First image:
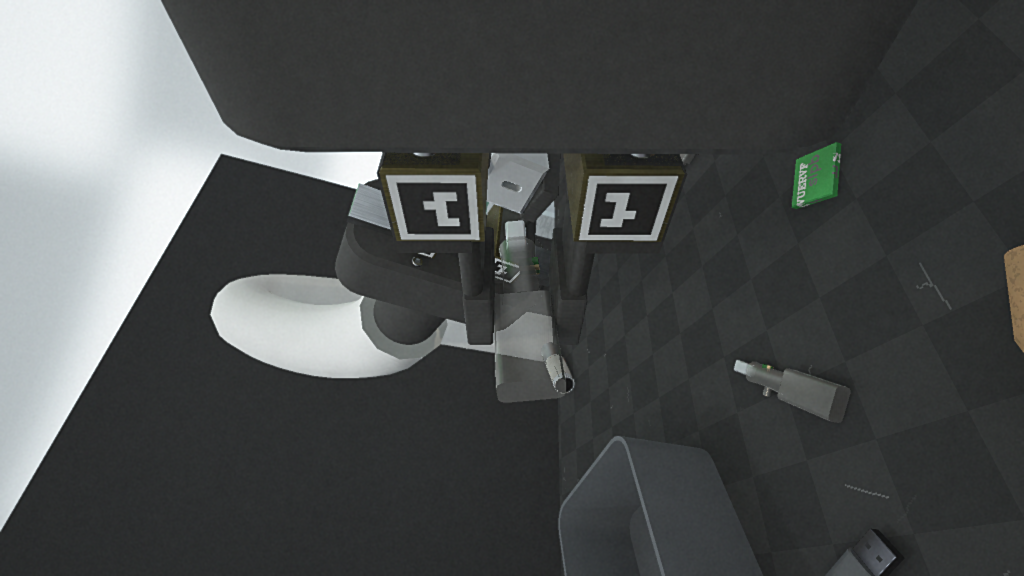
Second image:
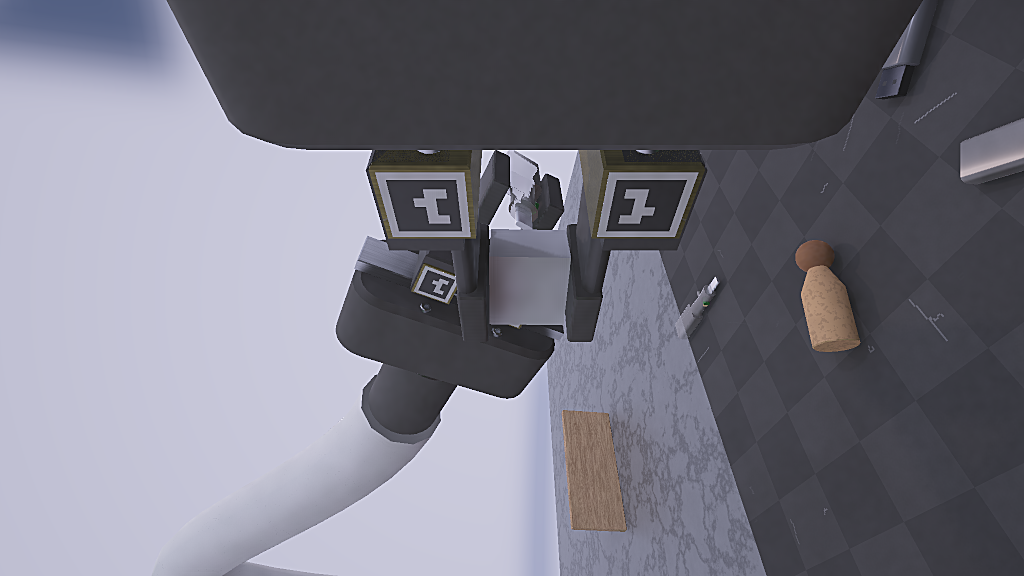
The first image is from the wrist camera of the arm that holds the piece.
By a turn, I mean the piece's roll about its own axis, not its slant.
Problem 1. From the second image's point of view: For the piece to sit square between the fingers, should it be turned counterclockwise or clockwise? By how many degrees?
counterclockwise, 4.4°
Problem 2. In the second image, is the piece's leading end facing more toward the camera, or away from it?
toward
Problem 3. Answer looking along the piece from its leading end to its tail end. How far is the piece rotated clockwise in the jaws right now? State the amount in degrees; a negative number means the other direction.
4.4
